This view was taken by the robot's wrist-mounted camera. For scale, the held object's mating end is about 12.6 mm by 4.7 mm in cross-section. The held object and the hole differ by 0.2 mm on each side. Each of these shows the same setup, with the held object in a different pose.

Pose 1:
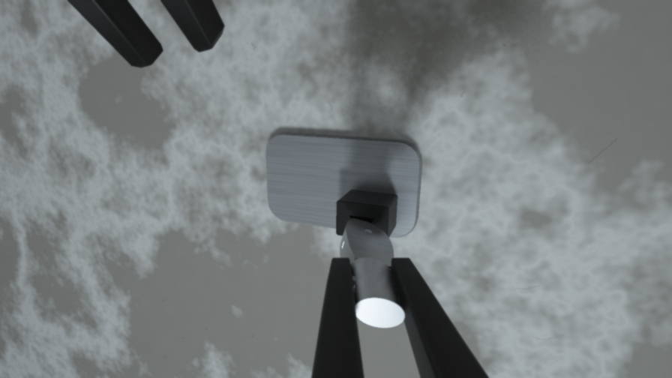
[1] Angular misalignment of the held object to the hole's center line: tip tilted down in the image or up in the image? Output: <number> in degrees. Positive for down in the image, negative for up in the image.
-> -1
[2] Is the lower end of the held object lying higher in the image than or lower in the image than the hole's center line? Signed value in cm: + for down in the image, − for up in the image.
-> 0.01
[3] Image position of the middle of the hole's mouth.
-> (361, 221)
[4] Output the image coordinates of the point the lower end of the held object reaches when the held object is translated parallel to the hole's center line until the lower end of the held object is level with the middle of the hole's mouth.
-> (360, 221)

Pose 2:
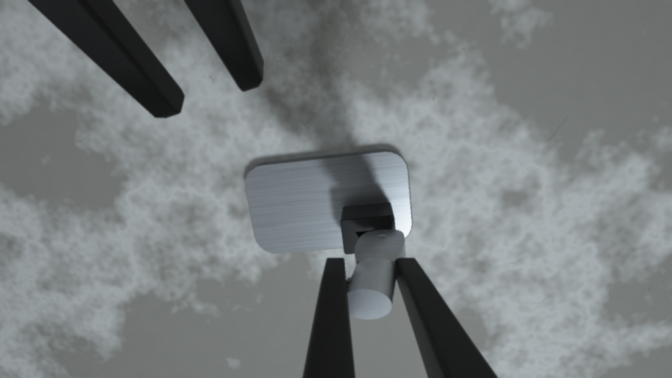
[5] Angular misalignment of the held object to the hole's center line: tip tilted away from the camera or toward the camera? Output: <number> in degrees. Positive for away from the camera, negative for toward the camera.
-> 5
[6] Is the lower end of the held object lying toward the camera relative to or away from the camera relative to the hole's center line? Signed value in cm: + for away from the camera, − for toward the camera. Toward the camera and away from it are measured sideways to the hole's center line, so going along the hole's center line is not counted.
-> -0.12
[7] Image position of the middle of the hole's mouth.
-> (368, 235)
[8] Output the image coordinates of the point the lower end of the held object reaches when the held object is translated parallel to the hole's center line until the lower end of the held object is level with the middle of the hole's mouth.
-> (387, 231)

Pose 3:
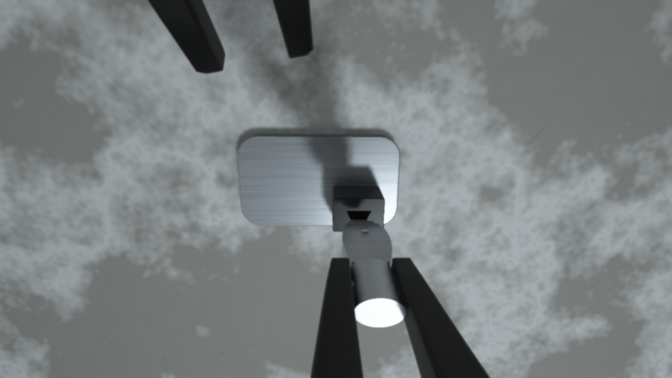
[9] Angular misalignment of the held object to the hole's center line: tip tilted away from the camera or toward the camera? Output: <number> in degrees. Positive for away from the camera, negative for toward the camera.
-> 0
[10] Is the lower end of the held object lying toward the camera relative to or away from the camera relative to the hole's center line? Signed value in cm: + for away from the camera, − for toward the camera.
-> 0.00
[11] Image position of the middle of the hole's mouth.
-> (358, 215)
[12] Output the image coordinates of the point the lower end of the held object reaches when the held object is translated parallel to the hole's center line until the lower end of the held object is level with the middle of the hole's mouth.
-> (358, 215)

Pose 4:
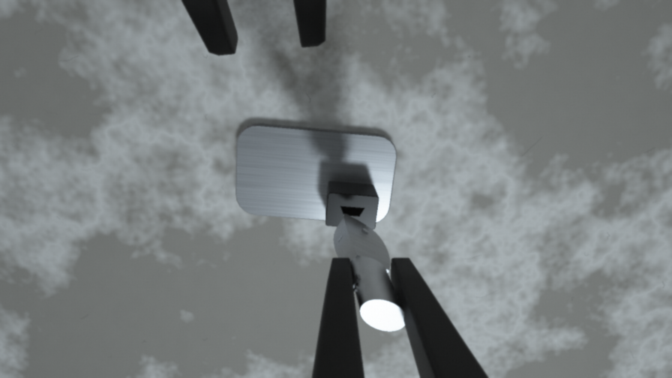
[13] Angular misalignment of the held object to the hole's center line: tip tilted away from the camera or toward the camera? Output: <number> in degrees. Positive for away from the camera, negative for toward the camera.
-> -3
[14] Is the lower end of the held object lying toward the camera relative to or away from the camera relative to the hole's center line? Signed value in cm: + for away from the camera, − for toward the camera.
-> -0.11
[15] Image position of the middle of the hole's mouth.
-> (352, 211)
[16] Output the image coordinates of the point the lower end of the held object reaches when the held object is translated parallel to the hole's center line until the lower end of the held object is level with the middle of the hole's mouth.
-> (349, 210)

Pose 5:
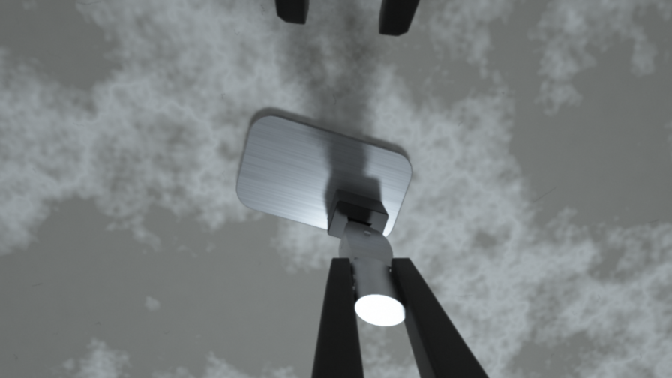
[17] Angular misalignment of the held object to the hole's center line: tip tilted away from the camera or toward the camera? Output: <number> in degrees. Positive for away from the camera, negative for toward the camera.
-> 0
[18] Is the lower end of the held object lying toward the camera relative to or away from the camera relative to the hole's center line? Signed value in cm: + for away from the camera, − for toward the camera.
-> 0.00
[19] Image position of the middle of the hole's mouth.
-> (358, 225)
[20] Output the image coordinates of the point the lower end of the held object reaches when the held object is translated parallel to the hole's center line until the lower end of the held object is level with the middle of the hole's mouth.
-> (358, 225)

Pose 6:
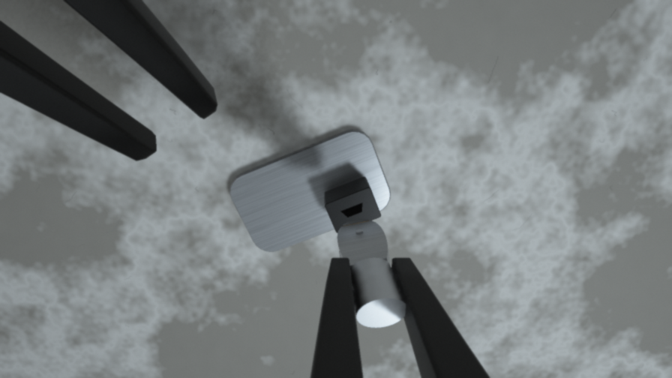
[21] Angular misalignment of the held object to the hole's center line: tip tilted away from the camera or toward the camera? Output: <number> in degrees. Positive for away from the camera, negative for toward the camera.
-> 0
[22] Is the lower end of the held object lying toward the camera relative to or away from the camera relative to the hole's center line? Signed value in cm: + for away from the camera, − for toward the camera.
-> -0.16
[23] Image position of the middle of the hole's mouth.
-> (353, 210)
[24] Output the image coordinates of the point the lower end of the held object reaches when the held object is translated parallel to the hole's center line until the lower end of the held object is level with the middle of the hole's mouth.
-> (352, 208)

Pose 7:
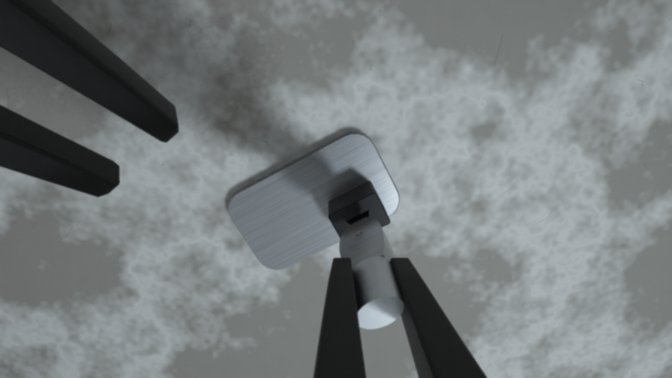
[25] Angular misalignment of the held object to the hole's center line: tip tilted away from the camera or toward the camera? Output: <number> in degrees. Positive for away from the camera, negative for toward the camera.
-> 0
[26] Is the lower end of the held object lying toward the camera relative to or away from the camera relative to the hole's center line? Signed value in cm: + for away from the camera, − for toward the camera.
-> 0.00
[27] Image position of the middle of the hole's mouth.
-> (359, 219)
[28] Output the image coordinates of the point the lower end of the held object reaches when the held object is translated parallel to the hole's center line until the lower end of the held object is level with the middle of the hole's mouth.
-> (359, 219)

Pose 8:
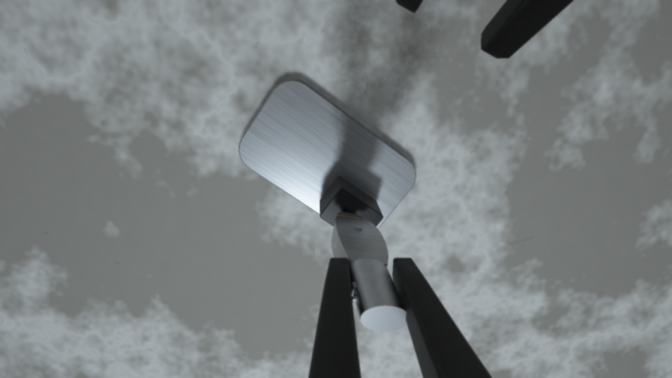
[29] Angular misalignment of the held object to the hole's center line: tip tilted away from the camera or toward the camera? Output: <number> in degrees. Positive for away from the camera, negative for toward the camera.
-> -5
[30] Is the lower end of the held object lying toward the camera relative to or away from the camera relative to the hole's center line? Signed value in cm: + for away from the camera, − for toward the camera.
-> -0.24
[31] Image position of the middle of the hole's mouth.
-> (351, 217)
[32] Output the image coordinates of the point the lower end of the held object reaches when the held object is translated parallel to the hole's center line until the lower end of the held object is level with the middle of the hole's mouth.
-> (346, 213)
